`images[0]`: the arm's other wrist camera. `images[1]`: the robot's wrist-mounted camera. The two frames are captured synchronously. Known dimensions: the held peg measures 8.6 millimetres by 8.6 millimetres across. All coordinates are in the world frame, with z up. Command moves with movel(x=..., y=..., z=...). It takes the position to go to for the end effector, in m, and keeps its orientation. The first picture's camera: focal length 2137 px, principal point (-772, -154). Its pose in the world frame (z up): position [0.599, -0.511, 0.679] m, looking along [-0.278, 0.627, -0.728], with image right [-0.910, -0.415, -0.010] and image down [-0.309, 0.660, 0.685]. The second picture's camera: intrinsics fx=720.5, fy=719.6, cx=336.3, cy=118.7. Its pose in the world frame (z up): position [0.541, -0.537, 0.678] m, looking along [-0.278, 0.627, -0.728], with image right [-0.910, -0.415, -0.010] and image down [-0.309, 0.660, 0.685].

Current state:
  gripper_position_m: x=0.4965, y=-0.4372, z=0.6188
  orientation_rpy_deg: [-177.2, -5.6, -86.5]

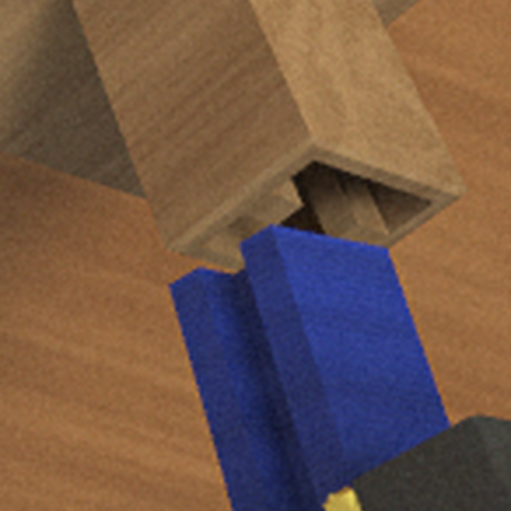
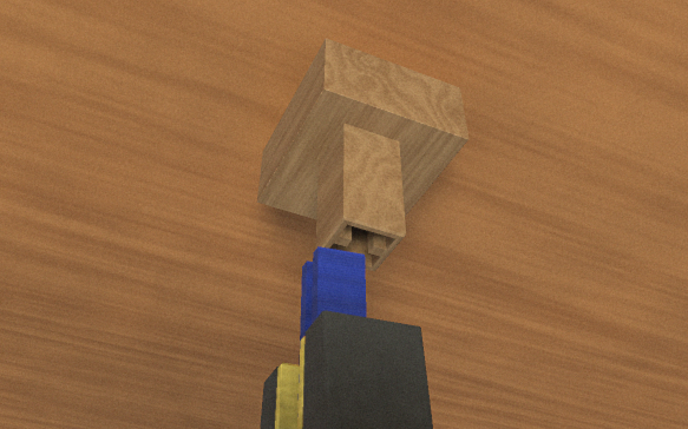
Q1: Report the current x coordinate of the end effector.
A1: 0.4965
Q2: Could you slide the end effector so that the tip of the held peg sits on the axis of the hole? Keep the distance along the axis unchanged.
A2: movel(x=0.4911, y=-0.4372, z=0.6188)
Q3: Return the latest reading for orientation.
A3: [-177.2, -5.6, -86.5]
